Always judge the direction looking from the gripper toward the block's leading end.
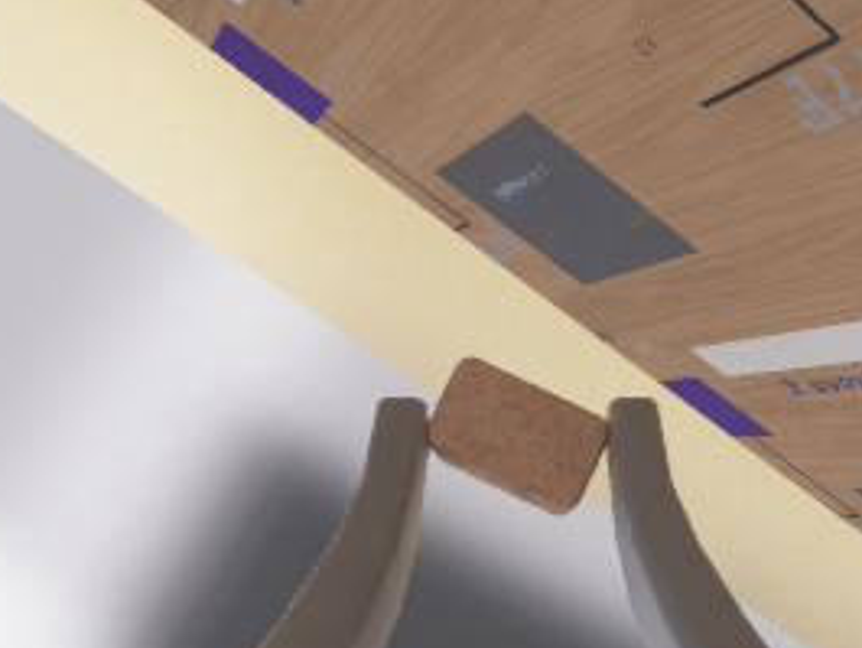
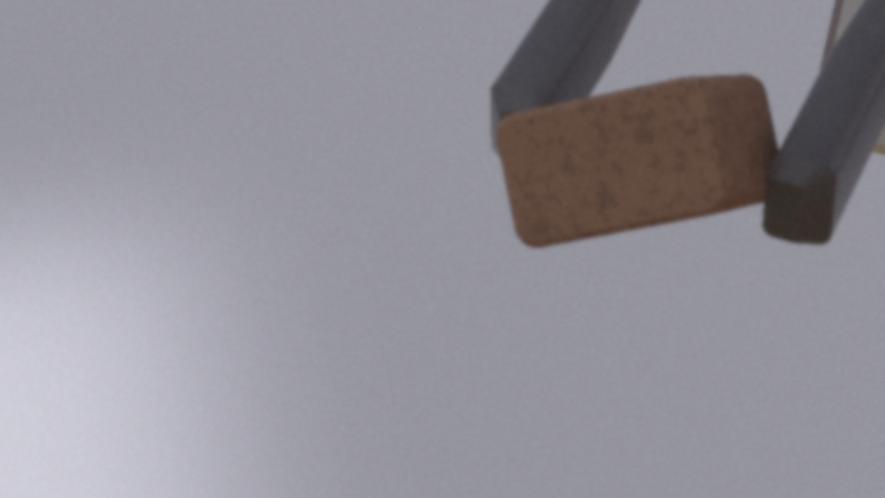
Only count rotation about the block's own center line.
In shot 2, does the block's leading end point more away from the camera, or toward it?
toward
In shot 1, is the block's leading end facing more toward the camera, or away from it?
away
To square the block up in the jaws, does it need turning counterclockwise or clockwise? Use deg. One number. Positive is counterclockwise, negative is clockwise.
25
